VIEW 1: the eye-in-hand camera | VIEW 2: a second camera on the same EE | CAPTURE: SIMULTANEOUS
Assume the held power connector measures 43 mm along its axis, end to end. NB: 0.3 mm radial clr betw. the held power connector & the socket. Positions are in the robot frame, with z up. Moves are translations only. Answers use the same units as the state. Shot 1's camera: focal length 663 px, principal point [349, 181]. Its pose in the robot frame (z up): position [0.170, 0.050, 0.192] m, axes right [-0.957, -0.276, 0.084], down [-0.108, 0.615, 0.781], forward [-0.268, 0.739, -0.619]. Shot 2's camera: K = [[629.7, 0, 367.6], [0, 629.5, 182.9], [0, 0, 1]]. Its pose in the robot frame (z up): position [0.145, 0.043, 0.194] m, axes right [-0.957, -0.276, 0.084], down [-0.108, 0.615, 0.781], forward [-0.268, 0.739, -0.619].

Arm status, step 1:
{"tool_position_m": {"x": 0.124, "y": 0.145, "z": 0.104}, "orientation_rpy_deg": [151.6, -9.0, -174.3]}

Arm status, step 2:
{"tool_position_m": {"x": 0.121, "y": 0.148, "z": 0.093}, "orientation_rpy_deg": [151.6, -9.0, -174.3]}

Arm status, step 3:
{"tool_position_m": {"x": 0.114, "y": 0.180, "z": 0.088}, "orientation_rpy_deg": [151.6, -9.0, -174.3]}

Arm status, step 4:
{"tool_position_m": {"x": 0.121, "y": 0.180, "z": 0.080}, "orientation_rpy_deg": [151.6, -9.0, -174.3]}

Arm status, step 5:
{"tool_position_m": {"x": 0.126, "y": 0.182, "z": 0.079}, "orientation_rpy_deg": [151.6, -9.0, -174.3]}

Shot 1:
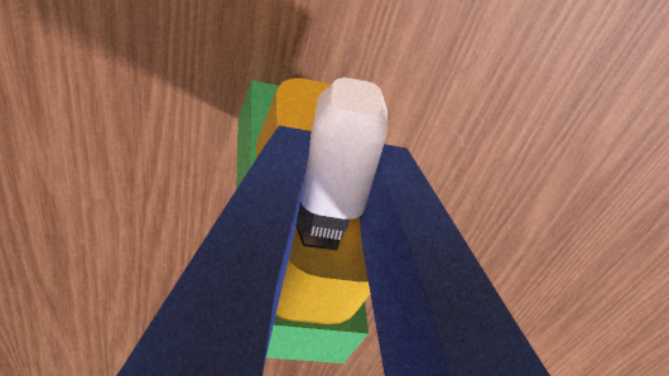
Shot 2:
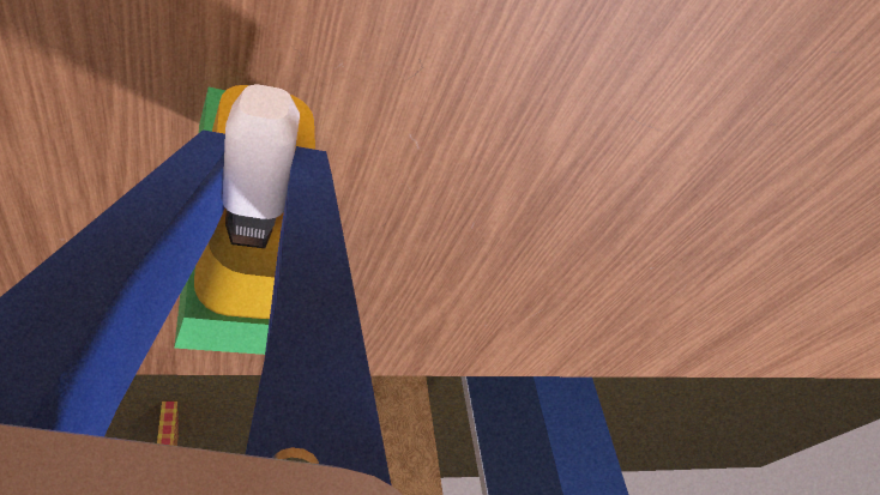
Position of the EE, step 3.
{"x": 0.114, "y": 0.180, "z": 0.088}
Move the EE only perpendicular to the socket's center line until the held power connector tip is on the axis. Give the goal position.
{"x": 0.126, "y": 0.182, "z": 0.076}
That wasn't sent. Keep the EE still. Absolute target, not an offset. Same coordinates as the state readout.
{"x": 0.126, "y": 0.182, "z": 0.079}
